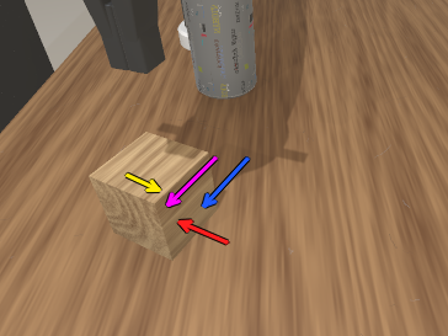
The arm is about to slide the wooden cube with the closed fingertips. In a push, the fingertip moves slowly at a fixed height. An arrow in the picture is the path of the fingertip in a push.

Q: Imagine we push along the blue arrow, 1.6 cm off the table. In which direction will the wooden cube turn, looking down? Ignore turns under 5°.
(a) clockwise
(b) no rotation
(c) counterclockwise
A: a
